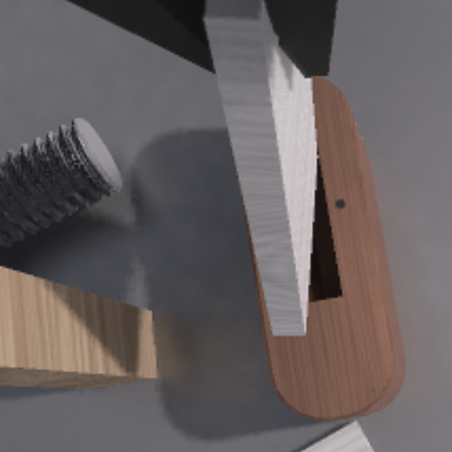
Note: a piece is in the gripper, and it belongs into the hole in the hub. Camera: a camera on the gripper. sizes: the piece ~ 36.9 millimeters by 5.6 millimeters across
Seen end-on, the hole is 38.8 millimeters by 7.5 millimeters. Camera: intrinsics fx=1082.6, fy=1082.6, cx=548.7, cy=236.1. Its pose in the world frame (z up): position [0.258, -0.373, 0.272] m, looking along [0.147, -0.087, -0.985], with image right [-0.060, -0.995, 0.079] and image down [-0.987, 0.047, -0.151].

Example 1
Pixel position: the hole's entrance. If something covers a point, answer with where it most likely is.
x=309, y=209
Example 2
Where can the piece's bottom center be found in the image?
x=296, y=242
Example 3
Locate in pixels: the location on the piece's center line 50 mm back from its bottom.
x=276, y=93
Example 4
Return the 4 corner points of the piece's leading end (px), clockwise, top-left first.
x=287, y=155, x=317, y=157, x=305, y=336, x=273, y=335
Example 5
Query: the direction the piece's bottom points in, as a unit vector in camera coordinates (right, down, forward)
[-0.15, 0.44, 0.89]
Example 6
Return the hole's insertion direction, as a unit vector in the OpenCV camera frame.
[-0.08, 0.15, 0.99]
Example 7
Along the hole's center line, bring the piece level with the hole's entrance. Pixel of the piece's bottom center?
x=315, y=260
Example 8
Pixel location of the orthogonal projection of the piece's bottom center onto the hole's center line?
x=290, y=185
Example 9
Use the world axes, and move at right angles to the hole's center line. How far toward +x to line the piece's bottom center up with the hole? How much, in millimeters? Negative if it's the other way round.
11.0
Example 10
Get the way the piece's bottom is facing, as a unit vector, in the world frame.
[-0.29, 0.09, -0.95]
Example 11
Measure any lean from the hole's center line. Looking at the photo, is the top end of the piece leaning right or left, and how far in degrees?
Right, 4°
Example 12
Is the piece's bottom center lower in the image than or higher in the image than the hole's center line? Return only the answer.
lower
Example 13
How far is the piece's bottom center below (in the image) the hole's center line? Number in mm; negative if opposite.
10.9
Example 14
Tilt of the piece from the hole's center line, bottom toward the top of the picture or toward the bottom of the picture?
down
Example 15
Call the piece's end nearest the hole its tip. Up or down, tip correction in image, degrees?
Up 17°
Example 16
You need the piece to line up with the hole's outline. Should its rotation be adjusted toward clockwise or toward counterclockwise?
It should be adjusted toward counterclockwise.
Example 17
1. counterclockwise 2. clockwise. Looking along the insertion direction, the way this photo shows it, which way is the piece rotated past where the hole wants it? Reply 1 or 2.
2
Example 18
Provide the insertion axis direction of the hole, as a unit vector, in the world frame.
[0.00, 0.00, -1.00]
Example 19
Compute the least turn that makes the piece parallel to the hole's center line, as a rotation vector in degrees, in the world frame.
[-5, -17, 0]
